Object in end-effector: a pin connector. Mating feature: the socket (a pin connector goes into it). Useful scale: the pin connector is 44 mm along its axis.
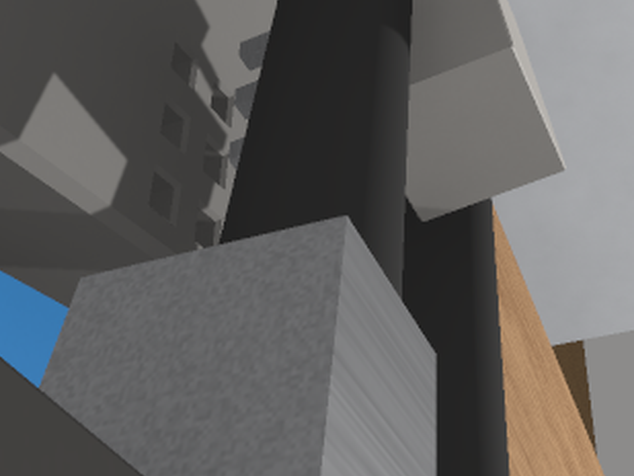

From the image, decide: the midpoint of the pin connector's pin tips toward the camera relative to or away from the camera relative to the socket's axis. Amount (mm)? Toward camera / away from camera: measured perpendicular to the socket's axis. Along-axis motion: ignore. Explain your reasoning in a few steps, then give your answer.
Tip at x=258, y=129, socket at x=196, y=144
Gap along the axis ≈ 9.7 mm
Pushed straight in, it lands at x=204, y=144
Its miss has a component of 7.8 px away from the camera
Scale that way ≈ 3.12 px/mm
Offset = 7.8 / 3.12 = 2.5 mm
So: away, 2.5 mm

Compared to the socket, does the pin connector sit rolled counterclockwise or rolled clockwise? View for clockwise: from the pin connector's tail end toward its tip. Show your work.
Across its tip, its midline runs from x=234, y=96 to x=281, y=161
Matched to the socket, that would run from x=234, y=104 to x=281, y=153
So it's rolled about 12° clockwise
So: clockwise

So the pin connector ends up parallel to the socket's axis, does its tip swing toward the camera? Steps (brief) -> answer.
If it were straight, the pin connector would be seen about 65° from end-on
It's seen about 70° from end-on
Its tail end leans 70 - 65 = 5° away from the camera, so its tip points toward the camera
So: no

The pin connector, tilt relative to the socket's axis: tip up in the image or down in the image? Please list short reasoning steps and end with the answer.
Tip at x=258, y=129
30 mm back along its center line: x=433, y=62
If it were straight, that would be at x=437, y=83
The difference has a component of 21.1 px up in the image
At about 6.54 px/mm, that's 21.1 / 6.54 = 3.2 mm
Its tail end leans asin(3.2 / 30) = 6° that way, so its tip points down in the image
So: down
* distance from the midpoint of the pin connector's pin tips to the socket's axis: 2.5 mm
